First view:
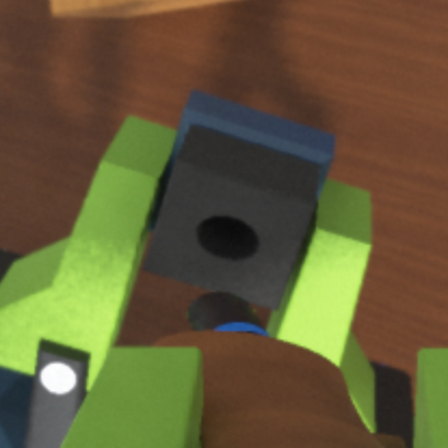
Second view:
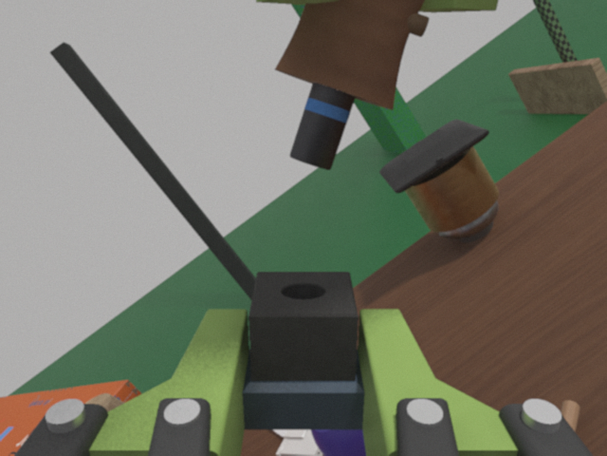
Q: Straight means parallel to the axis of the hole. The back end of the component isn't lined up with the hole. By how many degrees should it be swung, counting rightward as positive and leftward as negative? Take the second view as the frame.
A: -18°
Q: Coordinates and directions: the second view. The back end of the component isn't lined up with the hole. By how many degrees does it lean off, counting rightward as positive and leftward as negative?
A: +18°
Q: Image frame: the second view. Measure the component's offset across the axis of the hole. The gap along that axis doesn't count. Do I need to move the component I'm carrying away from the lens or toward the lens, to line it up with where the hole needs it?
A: I need to move it toward the lens.
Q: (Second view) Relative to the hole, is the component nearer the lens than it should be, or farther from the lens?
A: Farther
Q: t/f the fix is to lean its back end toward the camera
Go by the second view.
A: true
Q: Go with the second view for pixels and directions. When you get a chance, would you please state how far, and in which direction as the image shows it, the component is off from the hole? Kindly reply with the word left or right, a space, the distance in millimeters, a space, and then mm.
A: right 1 mm
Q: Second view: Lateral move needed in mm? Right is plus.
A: -1 mm
